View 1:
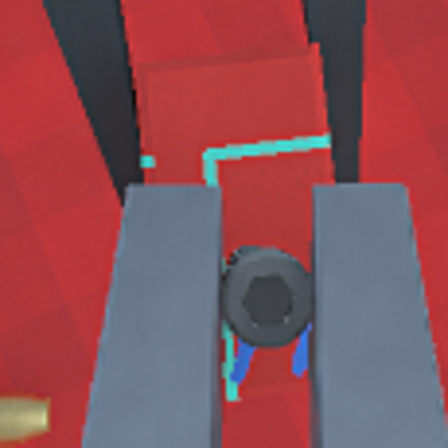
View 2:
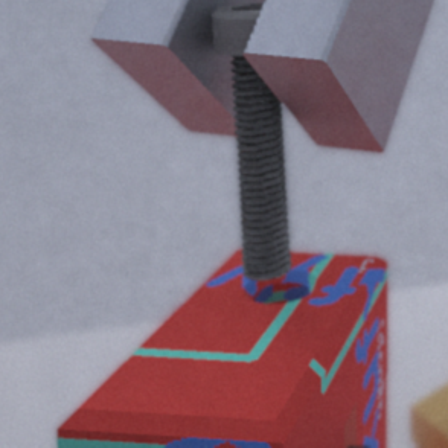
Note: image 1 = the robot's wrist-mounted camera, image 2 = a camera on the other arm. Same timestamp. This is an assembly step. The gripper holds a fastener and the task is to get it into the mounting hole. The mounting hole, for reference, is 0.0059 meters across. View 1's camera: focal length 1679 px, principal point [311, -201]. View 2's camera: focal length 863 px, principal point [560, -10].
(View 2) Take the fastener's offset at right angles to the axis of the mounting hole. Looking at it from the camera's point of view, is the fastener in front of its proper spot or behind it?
front

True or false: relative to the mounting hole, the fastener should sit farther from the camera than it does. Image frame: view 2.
True

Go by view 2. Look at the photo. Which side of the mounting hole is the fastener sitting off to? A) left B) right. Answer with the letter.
A

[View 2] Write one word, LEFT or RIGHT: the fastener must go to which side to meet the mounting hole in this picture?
RIGHT

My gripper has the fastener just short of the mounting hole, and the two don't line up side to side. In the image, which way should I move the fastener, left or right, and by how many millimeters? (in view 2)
Right, 1.4 mm

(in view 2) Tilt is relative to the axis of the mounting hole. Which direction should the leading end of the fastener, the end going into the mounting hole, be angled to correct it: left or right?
left

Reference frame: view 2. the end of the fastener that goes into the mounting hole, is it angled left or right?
right
